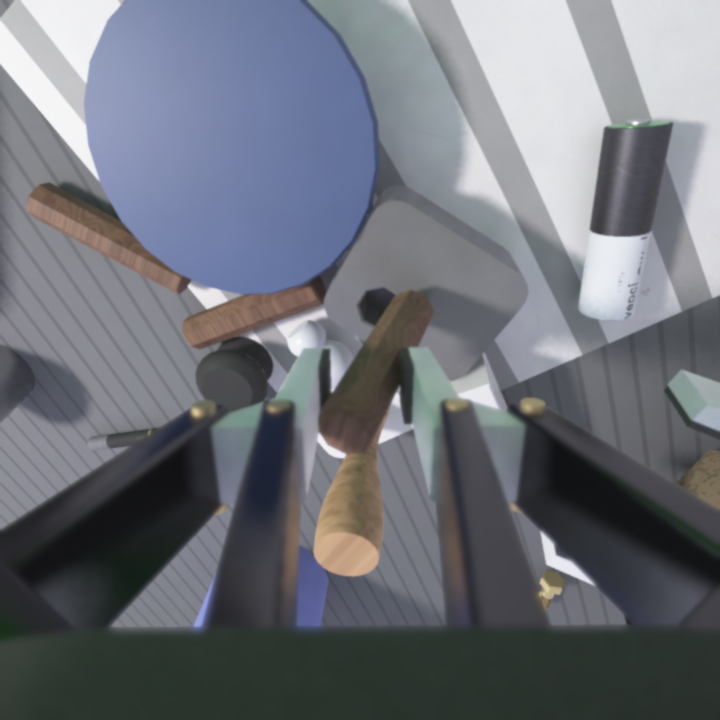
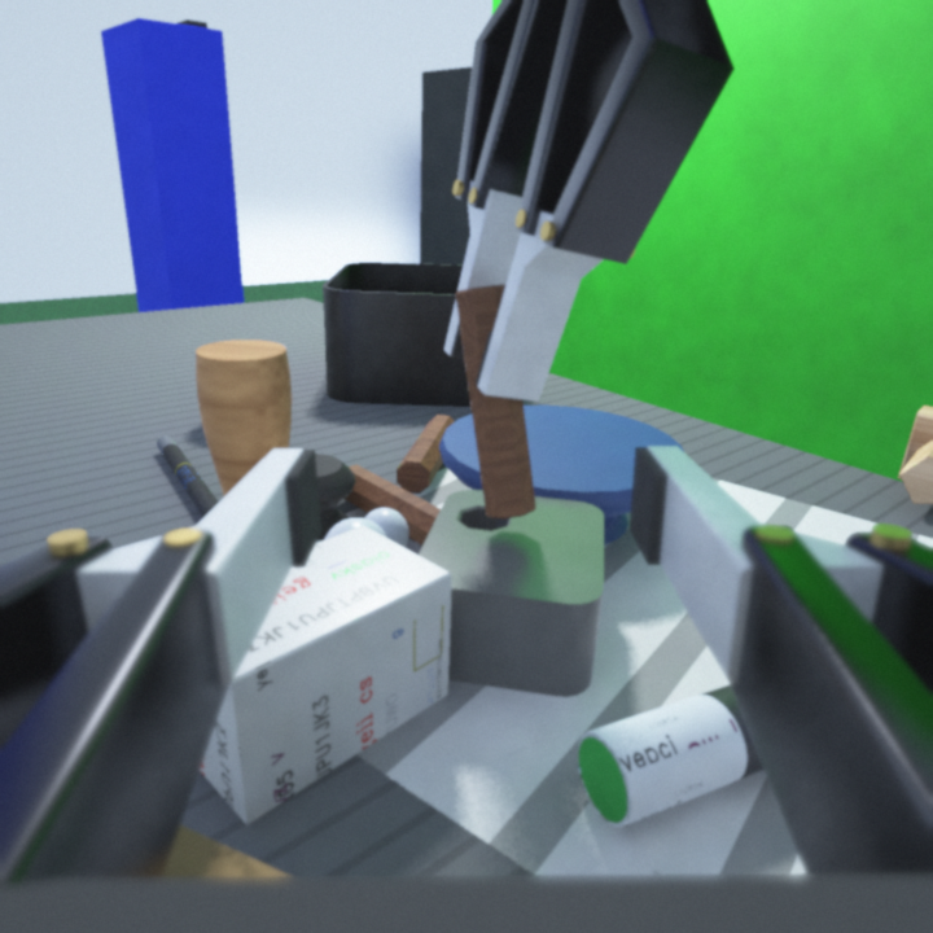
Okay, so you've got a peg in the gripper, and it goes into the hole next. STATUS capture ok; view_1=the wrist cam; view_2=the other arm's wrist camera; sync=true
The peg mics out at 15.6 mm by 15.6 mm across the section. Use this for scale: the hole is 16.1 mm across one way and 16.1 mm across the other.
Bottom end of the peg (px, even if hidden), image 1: [412, 309]
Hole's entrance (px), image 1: [380, 308]
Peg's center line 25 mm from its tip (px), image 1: [393, 344]
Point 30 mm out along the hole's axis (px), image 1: [374, 344]
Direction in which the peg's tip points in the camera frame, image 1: [0.35, -0.55, 0.76]
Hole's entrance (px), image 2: [484, 517]
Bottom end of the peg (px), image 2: [510, 512]
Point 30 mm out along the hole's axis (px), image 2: [488, 432]
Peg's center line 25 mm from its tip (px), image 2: [500, 434]
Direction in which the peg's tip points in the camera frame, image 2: [0.14, 0.97, 0.19]
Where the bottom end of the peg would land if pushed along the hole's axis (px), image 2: [509, 533]
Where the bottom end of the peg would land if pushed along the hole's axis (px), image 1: [412, 301]
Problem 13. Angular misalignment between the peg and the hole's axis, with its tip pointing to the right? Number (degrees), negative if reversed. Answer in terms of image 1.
13.7
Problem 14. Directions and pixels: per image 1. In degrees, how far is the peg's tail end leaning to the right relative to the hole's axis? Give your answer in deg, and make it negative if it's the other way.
-13.7
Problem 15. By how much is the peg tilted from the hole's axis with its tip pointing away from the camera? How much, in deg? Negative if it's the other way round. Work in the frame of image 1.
-6.8
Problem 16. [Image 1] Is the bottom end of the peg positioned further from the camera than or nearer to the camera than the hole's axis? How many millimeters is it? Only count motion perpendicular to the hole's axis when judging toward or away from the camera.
5 mm nearer
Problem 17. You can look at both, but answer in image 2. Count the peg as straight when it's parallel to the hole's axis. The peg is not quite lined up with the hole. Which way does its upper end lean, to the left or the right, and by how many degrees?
To the left, 10.8°
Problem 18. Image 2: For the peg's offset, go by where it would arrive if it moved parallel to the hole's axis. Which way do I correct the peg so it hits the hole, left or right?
left
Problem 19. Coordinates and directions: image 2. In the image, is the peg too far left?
No
